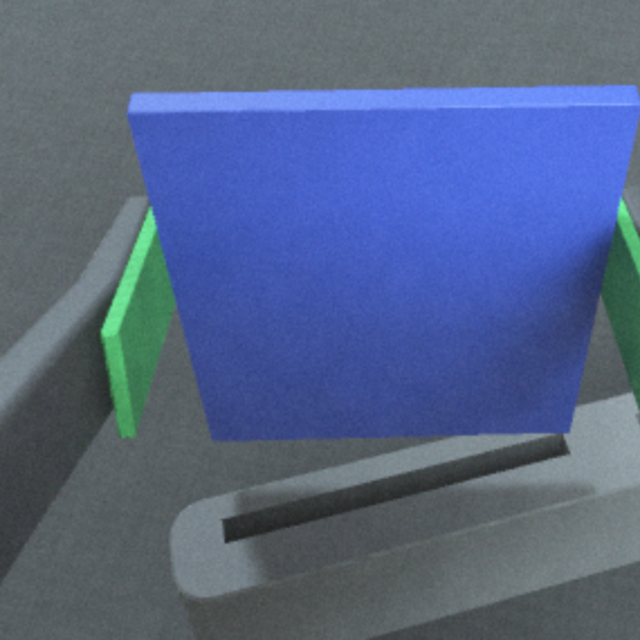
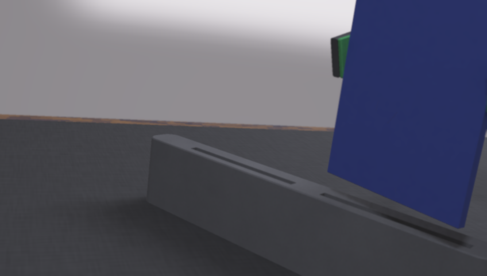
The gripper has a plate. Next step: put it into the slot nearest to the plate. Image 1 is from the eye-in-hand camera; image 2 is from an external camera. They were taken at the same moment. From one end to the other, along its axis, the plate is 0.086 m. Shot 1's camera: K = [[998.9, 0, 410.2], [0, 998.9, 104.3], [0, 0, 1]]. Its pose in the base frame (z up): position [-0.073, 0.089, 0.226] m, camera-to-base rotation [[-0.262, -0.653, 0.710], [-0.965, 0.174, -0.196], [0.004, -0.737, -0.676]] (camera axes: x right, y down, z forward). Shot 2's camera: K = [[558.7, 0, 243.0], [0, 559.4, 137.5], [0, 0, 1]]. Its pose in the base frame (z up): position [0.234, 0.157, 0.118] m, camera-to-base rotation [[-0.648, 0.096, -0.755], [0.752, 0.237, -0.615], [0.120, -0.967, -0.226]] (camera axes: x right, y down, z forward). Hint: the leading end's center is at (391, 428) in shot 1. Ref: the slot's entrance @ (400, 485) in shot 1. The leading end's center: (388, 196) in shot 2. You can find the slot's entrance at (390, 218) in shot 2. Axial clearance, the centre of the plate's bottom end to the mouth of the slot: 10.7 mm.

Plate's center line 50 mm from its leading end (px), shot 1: (388, 266)
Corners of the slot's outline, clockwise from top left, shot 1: (221, 519), (562, 432), (571, 453), (224, 543)
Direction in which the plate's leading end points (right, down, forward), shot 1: [0.00, 0.73, 0.68]
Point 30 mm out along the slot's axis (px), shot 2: (403, 150)
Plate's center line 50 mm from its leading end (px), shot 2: (411, 76)
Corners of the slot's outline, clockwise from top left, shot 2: (319, 194), (324, 192), (474, 245), (470, 248)
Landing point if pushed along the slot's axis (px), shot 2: (383, 221)
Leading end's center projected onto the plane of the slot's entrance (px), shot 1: (392, 456)

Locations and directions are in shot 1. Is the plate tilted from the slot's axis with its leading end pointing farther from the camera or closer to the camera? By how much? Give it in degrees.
Farther, 0.3°

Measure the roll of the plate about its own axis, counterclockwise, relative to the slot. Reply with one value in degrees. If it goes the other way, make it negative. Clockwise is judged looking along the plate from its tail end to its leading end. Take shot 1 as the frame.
-13.6

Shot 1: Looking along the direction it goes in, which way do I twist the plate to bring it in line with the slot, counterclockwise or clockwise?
Twist it 13.6° counterclockwise.

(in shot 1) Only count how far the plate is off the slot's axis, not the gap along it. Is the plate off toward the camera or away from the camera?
away from the camera

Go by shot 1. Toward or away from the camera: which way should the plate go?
Toward the camera

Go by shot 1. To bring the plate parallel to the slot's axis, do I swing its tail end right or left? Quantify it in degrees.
Right, 0.1°

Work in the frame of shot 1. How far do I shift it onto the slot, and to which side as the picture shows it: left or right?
1.6 mm to the right

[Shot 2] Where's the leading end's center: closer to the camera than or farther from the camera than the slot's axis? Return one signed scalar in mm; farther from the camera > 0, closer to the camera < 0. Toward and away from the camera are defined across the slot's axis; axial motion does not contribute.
-5.9
